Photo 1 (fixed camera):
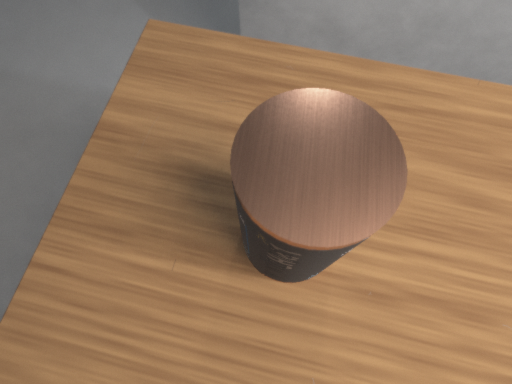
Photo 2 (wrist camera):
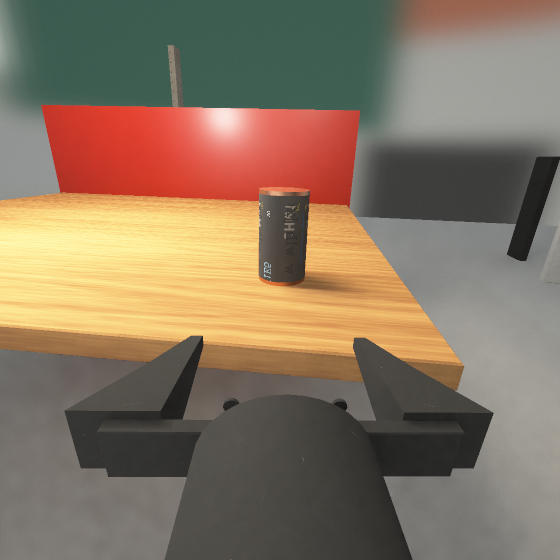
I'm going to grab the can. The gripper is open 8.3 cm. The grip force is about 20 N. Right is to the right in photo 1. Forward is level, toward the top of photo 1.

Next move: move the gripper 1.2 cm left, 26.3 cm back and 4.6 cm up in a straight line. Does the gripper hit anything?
Yes.
